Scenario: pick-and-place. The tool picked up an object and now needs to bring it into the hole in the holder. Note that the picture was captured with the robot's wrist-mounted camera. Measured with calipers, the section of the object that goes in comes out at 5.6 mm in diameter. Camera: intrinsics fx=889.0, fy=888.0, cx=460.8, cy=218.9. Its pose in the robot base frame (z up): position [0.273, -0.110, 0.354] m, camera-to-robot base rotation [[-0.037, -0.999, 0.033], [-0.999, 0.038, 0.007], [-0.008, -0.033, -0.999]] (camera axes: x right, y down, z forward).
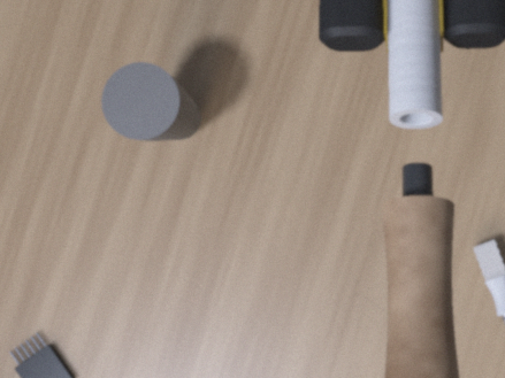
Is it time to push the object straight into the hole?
Yes. It's lined up and straight, so guide it straight in.

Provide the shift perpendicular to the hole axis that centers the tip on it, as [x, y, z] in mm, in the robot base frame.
[0.0, 0.0, 0.0]

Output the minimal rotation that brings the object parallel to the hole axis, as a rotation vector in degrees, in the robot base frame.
[0, 0, 0]
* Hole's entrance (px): (416, 119)
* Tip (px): (417, 167)
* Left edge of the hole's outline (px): (400, 119)
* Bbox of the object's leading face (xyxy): [401, 162, 432, 171]
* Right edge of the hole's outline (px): (431, 119)
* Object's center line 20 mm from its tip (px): (419, 276)
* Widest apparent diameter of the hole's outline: 31 px
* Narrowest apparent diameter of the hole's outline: 12 px
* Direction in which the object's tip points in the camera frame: [-0.03, -0.96, 0.26]
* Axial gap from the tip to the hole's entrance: 9.2 mm
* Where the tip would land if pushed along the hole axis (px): (416, 119)
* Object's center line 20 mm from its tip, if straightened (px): (419, 276)
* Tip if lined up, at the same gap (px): (417, 167)
